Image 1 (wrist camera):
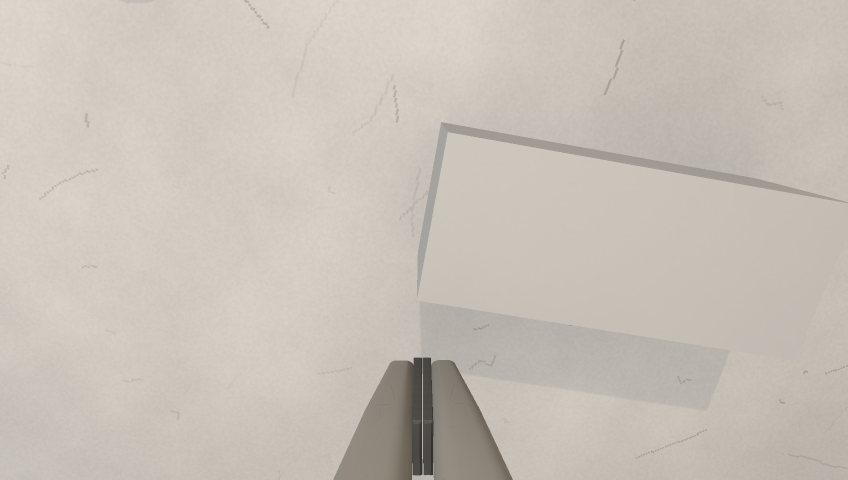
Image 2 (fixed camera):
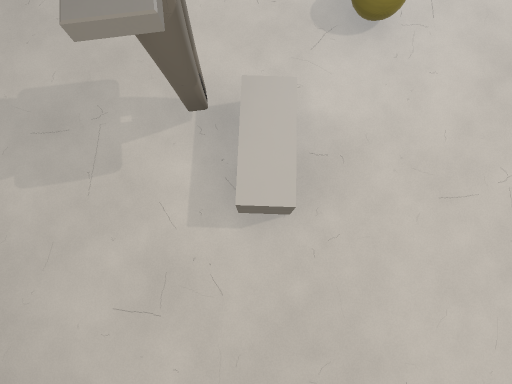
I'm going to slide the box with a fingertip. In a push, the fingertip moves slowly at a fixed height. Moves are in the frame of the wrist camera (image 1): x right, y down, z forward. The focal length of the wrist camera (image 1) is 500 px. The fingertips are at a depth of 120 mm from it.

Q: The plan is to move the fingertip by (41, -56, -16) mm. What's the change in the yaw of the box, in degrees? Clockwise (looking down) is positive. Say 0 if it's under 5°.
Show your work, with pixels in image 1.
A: The push goes from (422, 380) to (617, 134).
In image 1, it goes mostly up.
The center of mass is at (605, 232). Projected to the push's height, it's at (597, 226).
The push's line passes left of the center of mass.
Pushing up, left of the center of mass, turns it clockwise.
Answer: 45

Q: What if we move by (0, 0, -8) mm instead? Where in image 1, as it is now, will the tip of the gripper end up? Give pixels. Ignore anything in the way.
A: (422, 390)
